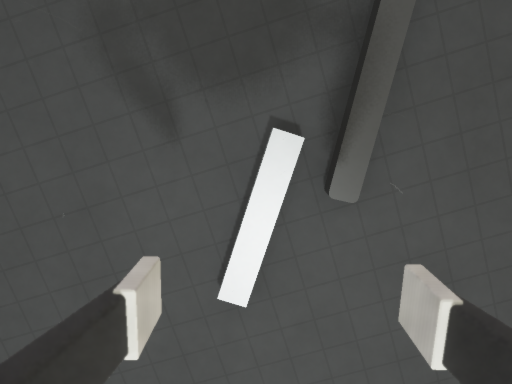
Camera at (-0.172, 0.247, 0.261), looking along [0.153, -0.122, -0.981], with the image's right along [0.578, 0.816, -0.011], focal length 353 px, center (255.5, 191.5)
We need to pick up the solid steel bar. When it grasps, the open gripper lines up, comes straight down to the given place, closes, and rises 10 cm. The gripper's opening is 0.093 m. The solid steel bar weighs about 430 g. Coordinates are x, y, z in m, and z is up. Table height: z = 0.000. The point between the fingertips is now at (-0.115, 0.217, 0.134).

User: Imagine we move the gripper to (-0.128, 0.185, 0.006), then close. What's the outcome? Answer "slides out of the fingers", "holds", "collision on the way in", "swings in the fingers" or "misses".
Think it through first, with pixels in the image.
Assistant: Open fingertips: (165, 217) and (289, 221)
Their height above the table: 0.006 m
Way in: clear.
The fingers overlap it by 0.013 m from their tips.
Width at the pads: 0.023 m
Once gripped, the pads press on it head-on.
Weight: about 430 g
Center of mass: (259, 218), 0.002 m horizontally from the middle of where it's gripped
The pads can hold that.
Answer: holds
